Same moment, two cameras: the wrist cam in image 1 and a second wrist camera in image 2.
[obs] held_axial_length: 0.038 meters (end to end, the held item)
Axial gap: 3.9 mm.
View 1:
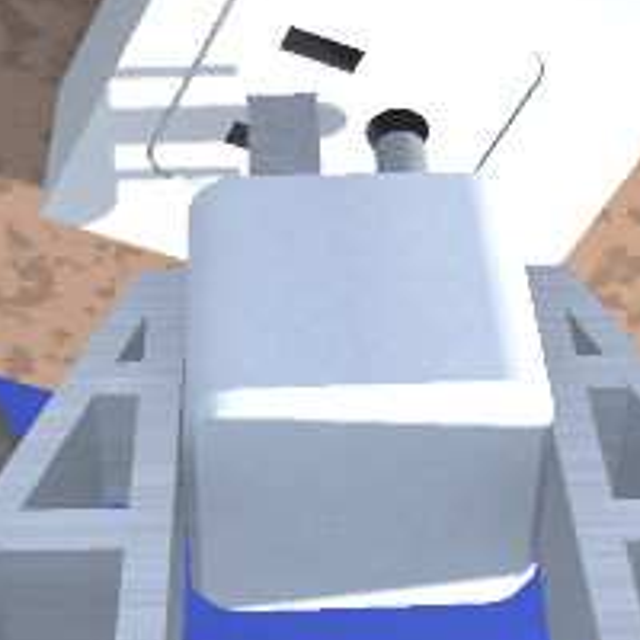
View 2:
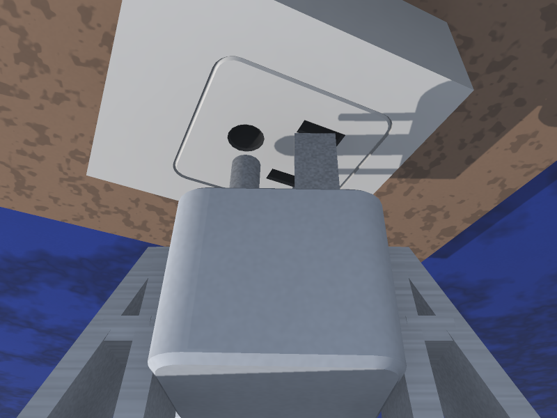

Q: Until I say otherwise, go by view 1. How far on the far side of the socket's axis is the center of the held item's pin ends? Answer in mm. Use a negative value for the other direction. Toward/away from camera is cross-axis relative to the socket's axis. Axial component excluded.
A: 0.6
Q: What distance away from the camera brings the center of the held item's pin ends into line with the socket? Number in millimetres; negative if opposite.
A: -0.6
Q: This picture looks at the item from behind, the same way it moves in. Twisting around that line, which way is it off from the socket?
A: Counterclockwise.
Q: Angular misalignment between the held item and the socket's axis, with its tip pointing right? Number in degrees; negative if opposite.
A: -1
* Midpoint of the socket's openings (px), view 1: [342, 114]
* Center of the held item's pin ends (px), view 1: [336, 147]
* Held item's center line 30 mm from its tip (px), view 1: [359, 415]
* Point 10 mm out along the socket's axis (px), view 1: [347, 189]
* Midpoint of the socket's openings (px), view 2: [277, 149]
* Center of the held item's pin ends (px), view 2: [281, 163]
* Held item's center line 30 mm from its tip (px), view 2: [278, 333]
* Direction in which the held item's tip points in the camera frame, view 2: [0.02, -0.78, 0.62]
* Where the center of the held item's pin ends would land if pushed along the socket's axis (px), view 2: [281, 146]
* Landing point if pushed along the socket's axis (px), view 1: [334, 119]
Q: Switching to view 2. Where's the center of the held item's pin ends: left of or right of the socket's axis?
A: Right
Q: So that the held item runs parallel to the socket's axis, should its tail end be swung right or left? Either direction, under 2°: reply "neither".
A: neither
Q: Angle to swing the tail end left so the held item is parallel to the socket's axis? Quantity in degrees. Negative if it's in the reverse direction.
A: -1
